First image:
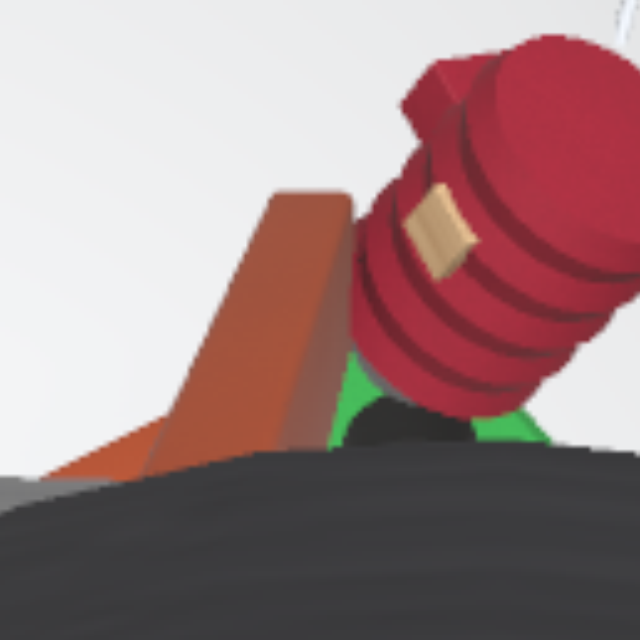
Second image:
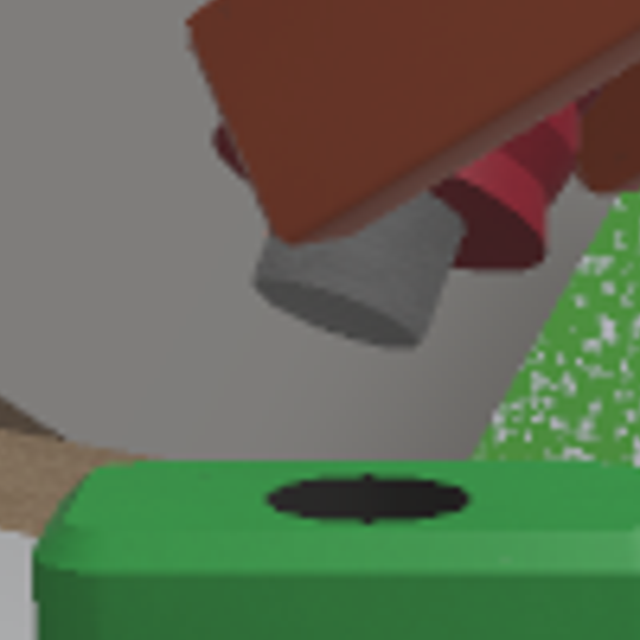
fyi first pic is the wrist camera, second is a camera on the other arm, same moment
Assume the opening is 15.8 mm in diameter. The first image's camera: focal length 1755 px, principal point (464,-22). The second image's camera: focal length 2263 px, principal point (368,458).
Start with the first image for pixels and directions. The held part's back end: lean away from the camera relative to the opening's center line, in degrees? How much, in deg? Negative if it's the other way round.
-6

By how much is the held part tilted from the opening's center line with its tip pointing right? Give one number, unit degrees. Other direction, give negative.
-29

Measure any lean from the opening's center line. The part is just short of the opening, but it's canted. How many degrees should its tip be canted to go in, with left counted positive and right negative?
-29°

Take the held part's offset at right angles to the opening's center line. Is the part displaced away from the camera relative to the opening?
Yes

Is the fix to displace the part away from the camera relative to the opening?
No
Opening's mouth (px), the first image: (410,445)
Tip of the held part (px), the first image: (404,351)
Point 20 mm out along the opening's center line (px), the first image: (406,334)
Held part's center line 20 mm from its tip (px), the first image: (493,255)
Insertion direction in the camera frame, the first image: [0.00, 0.77, 0.63]
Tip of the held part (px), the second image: (336,314)
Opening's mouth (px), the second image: (368,498)
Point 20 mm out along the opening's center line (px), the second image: (368,235)
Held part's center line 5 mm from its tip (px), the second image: (358,253)
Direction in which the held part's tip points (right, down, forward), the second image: [-0.33, 0.93, -0.17]
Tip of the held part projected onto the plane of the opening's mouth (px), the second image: (336,494)
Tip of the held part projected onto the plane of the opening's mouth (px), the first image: (406,427)
